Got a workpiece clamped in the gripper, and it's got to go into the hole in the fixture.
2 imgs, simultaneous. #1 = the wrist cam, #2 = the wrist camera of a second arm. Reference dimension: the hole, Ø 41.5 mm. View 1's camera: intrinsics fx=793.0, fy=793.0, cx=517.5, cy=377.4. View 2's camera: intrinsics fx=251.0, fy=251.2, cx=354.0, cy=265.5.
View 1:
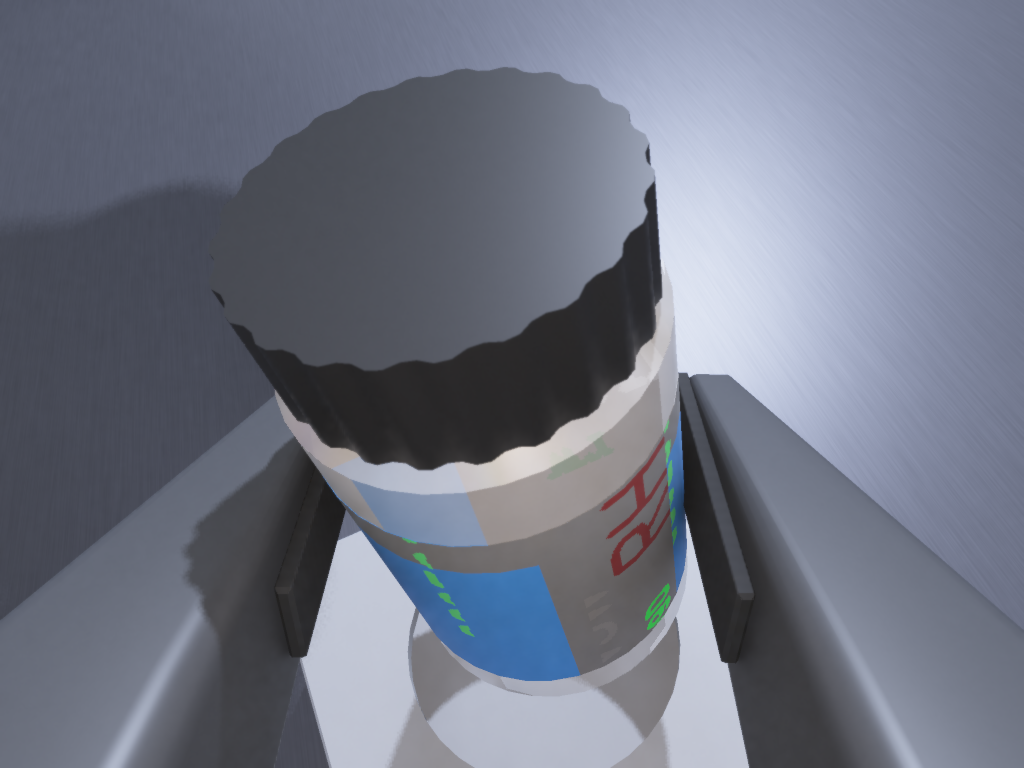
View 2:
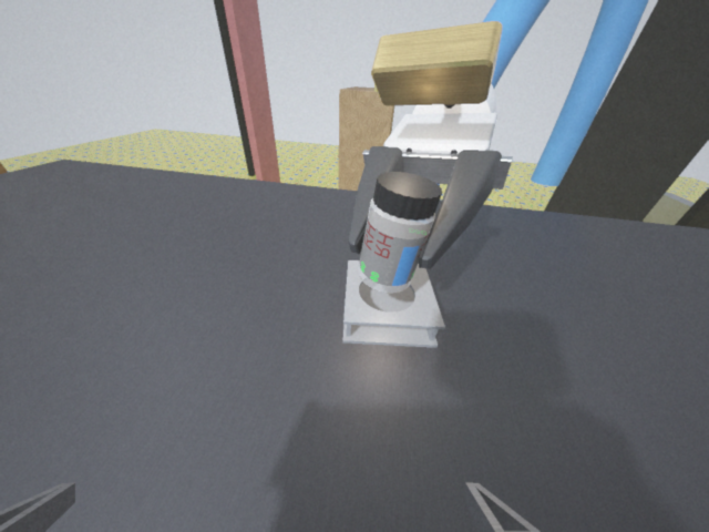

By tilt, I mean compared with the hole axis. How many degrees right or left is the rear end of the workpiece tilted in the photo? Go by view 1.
5° left.
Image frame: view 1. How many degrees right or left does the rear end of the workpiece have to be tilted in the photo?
5° right.
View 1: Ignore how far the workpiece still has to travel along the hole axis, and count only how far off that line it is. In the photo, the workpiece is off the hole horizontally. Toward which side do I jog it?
The left side
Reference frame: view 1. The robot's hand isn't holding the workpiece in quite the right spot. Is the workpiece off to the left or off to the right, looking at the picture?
It's off to the right.
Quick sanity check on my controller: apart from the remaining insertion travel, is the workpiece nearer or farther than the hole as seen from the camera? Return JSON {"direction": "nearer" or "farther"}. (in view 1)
{"direction": "farther"}
